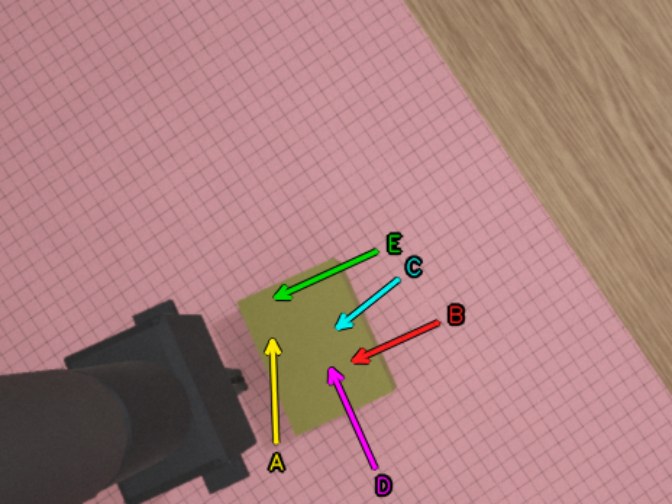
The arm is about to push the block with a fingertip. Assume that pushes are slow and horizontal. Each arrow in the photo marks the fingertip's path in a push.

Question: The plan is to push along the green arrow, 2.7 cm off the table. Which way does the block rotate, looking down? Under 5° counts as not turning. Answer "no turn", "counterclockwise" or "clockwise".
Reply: counterclockwise
